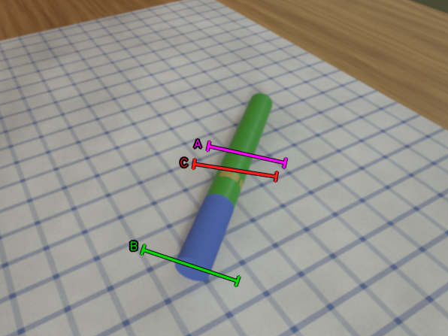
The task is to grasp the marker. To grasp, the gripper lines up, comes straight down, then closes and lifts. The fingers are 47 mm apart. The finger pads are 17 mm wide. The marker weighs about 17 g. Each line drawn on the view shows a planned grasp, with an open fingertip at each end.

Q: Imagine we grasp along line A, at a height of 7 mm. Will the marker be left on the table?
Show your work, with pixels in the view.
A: Open fingertips: (208, 146) and (284, 162)
Way in: clear.
The fingers overlap it by 9 mm from their tips.
Width at the pads: 15 mm
Once gripped, the pads press on it head-on.
Weight: about 17 g
Center of mass: (233, 168), 16 mm horizontally from the middle of where it's gripped
The pads can hold that.
Answer: No.
